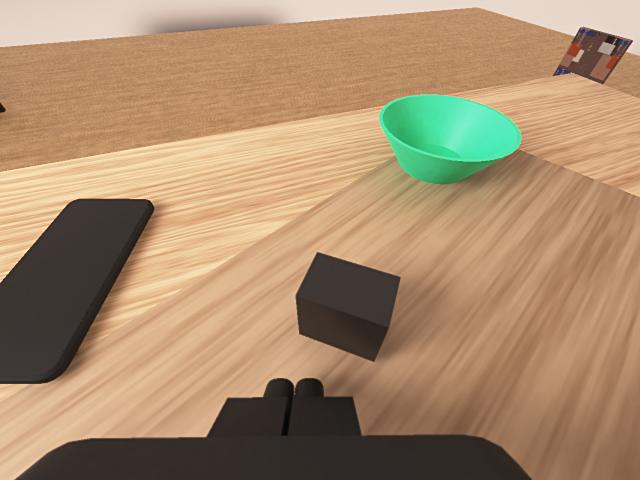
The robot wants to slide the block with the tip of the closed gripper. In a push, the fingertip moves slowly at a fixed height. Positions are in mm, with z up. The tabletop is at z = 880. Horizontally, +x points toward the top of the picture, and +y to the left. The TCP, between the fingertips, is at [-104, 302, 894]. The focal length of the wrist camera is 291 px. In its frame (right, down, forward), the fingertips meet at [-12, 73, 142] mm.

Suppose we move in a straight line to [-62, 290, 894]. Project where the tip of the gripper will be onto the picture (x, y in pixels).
[320, 310]

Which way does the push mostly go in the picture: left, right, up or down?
up

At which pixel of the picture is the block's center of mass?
[346, 307]

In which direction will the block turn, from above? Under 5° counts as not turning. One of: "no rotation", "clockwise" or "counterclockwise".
clockwise

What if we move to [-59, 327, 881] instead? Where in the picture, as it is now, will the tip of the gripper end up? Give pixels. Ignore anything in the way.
[260, 315]

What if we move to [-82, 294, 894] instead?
[313, 345]

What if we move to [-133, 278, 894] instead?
[348, 463]

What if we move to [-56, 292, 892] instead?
[315, 302]

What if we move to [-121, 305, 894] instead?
[287, 429]

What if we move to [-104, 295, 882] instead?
[310, 395]

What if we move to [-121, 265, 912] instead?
[382, 423]
